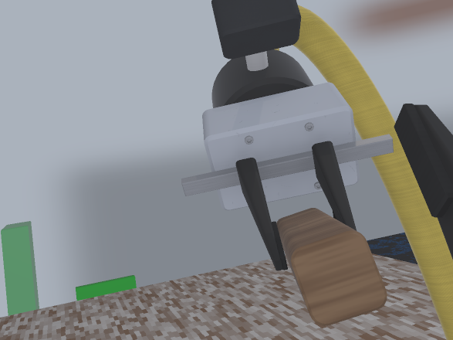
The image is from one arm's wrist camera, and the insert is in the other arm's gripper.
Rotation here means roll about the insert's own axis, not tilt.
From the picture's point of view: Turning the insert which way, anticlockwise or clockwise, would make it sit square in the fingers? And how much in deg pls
clockwise, 7 deg

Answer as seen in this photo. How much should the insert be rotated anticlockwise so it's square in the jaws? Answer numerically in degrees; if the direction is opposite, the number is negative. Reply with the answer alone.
-7
